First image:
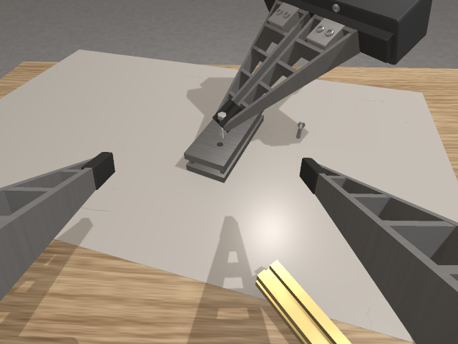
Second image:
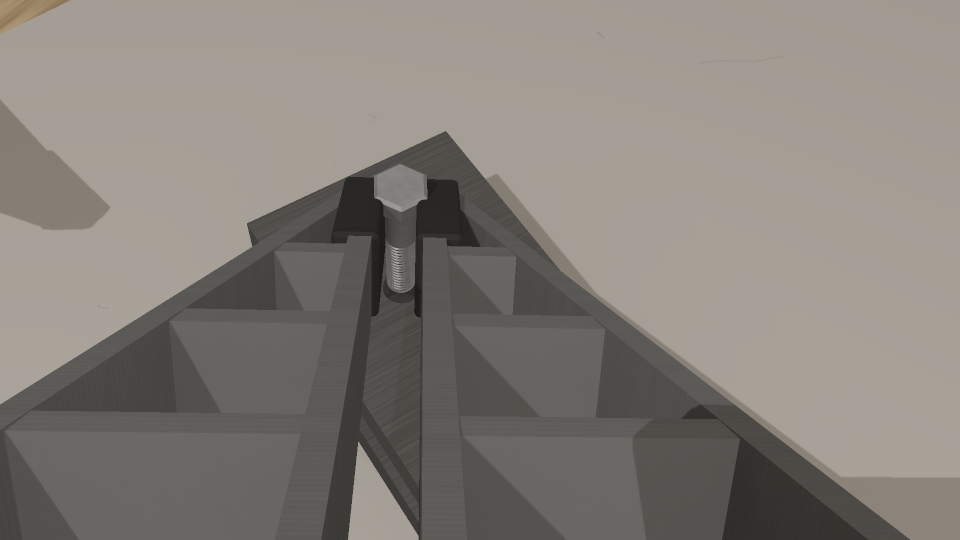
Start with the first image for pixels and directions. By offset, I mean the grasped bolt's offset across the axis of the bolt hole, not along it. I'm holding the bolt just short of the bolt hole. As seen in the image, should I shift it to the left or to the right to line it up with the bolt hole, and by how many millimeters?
To the left, 2.5 mm
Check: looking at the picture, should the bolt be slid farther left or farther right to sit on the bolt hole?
Farther left
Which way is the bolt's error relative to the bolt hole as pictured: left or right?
Right
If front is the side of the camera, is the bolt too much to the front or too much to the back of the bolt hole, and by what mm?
Too much to the back, 1.4 mm.
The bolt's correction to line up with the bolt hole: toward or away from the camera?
Toward
